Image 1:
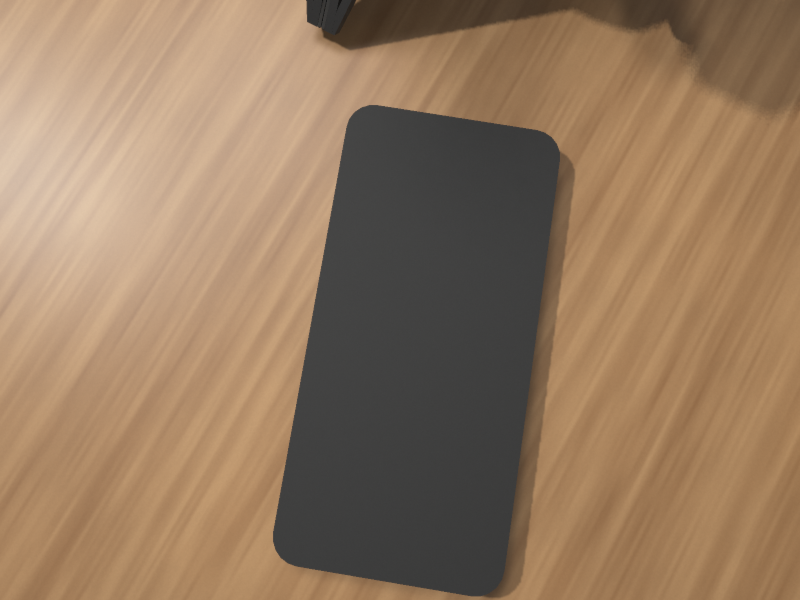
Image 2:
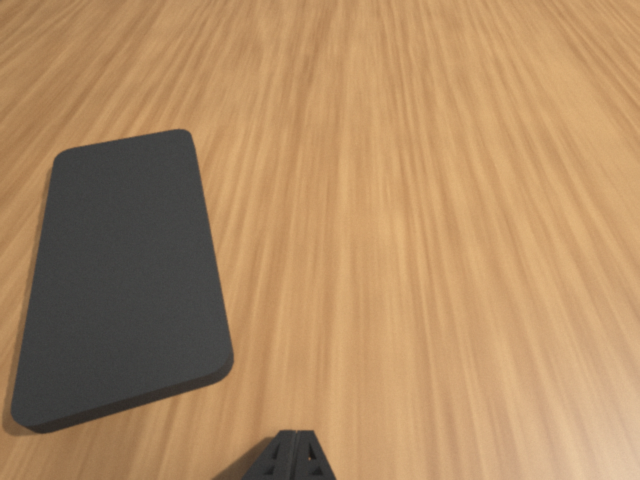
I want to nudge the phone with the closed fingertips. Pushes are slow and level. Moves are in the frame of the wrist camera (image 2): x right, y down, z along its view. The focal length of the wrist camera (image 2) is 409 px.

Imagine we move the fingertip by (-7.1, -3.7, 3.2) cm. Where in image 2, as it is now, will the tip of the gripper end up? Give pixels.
(130, 310)

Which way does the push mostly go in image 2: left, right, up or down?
left

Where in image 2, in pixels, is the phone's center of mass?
(128, 241)

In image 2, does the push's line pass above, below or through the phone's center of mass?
Below it

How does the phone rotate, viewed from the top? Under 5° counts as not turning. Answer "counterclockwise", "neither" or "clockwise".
clockwise
